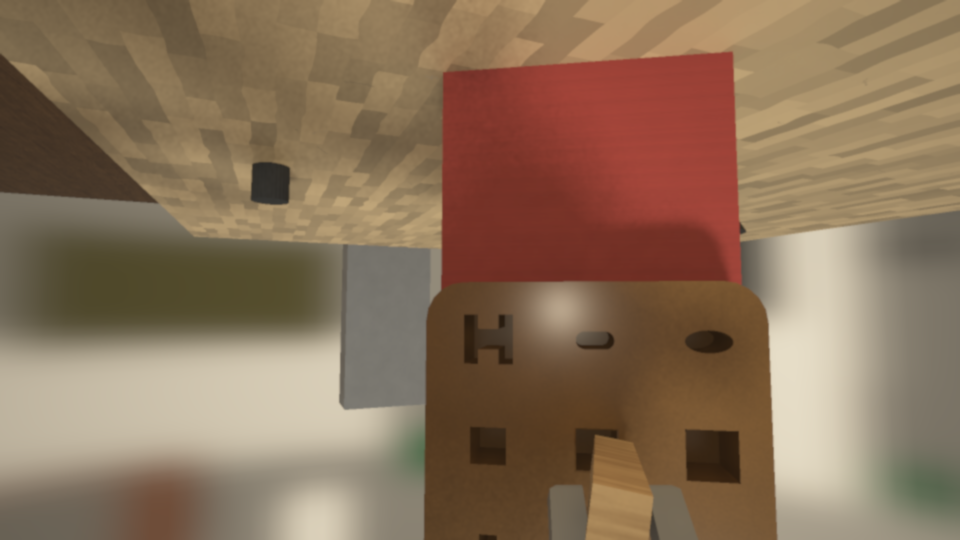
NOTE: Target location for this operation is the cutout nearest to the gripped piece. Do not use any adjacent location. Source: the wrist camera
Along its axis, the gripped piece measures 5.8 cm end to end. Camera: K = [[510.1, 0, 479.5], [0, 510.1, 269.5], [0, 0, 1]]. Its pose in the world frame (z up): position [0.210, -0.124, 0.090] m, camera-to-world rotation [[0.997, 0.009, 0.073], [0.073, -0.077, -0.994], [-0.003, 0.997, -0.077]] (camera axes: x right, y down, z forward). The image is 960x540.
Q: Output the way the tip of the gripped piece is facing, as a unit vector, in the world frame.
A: [0.30, -0.95, 0.08]
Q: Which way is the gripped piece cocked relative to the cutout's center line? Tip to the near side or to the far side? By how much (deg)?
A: 5.7° to the far side
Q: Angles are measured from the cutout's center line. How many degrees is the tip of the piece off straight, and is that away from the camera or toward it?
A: 5.7°, away from the camera
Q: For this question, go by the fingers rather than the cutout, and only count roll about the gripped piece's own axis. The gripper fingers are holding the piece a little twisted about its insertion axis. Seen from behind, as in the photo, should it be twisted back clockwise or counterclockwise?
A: Counterclockwise
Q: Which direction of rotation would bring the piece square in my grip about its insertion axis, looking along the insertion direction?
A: Counterclockwise
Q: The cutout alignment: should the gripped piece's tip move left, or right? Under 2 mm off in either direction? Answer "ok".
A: Left
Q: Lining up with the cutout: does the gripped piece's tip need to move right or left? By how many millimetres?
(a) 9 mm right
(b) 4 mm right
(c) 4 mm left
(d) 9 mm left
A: c
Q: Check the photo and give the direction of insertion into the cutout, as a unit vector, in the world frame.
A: [0.23, -0.97, 0.00]
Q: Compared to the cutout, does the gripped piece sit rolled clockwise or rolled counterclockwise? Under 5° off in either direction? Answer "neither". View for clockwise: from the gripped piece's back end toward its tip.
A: Clockwise
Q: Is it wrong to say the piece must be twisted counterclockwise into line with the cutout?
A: No
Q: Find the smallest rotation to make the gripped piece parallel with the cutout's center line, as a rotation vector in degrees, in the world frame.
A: [5, 1, -4]
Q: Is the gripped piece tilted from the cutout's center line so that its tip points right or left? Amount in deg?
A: 2.6° right
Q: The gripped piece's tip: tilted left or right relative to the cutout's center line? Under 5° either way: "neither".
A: neither
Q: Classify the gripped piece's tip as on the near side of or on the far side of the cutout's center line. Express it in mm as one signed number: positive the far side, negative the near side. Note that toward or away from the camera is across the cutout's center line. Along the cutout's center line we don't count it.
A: 2
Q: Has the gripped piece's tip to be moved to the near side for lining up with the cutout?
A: Yes
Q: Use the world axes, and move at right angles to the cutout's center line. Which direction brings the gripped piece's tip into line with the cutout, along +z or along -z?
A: -z
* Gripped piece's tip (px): x=611, y=457
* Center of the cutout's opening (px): x=596, y=450
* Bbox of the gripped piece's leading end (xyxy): [590, 434, 632, 480]
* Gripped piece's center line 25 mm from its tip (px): x=613, y=477
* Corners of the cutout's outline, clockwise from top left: x=575, y=429, x=617, y=430, x=617, y=472, x=576, y=470
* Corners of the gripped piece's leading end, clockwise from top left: x=595, y=434, x=632, y=442, x=628, y=480, x=590, y=472
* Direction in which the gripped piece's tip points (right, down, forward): [0.22, 0.16, 0.96]
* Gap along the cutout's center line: 4 mm
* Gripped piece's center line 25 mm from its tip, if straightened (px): x=621, y=487
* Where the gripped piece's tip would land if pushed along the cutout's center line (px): x=610, y=453
